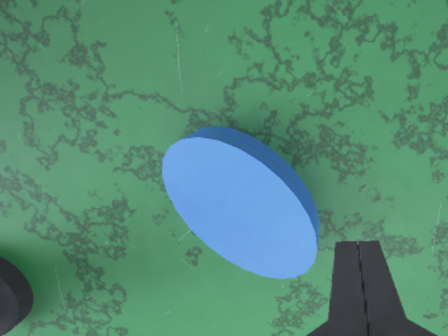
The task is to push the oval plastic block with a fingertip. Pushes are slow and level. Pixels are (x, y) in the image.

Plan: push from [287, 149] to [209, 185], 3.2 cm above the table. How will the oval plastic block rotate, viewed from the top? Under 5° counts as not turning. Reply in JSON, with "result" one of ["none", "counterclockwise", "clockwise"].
{"result": "counterclockwise"}
